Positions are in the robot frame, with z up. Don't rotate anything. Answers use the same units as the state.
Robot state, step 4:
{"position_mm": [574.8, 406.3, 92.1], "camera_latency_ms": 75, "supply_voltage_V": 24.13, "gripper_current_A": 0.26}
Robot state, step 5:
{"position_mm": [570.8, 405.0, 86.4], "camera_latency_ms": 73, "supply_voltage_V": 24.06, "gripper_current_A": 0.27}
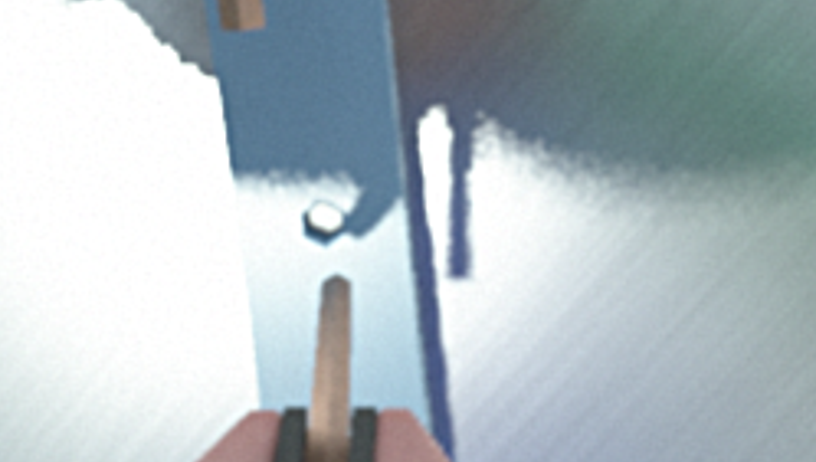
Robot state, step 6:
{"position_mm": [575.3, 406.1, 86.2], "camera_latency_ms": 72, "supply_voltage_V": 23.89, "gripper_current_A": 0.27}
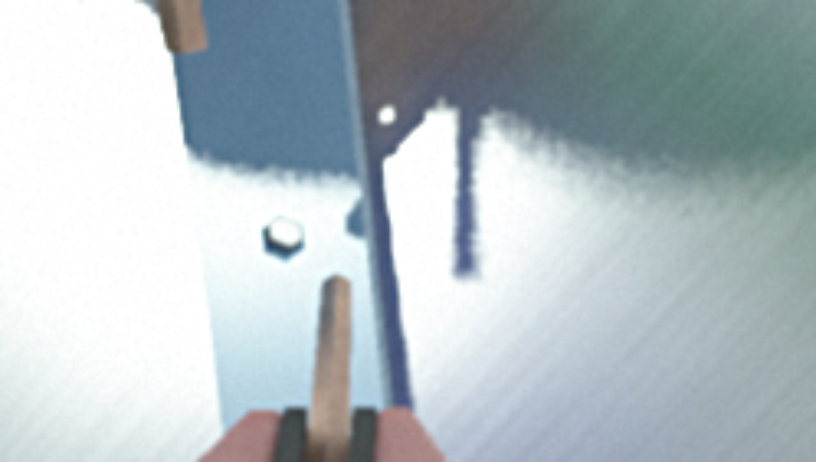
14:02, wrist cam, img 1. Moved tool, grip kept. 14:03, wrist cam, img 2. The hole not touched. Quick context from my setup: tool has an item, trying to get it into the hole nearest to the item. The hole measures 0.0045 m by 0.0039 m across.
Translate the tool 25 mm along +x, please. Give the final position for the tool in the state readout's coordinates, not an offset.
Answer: [600.3, 406.1, 86.2]
